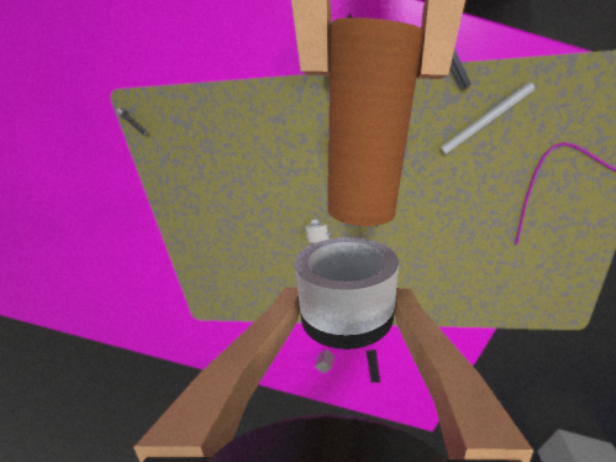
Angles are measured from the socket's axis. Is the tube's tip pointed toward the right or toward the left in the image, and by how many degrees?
Toward the left, 4°
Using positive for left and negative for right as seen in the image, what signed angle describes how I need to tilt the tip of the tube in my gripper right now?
-4°
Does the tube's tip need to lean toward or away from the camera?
It needs to lean toward the camera.
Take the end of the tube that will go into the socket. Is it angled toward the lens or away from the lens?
Away from the lens
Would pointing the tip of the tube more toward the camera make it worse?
No
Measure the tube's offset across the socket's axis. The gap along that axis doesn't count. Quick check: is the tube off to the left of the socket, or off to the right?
It's off to the right.
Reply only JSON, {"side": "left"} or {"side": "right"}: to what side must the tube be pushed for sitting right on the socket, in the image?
{"side": "left"}
